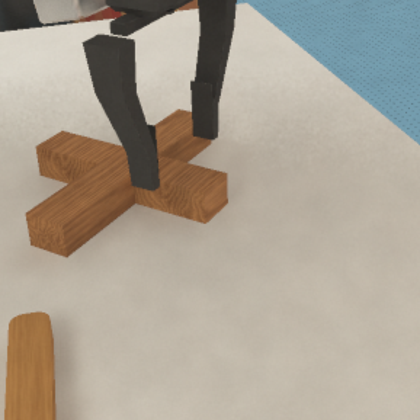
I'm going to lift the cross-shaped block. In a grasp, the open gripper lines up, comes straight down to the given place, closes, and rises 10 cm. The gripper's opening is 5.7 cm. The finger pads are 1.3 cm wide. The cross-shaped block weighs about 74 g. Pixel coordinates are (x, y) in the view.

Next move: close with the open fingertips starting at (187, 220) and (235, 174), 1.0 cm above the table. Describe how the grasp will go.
It's held firmly, and lifts cleanly.
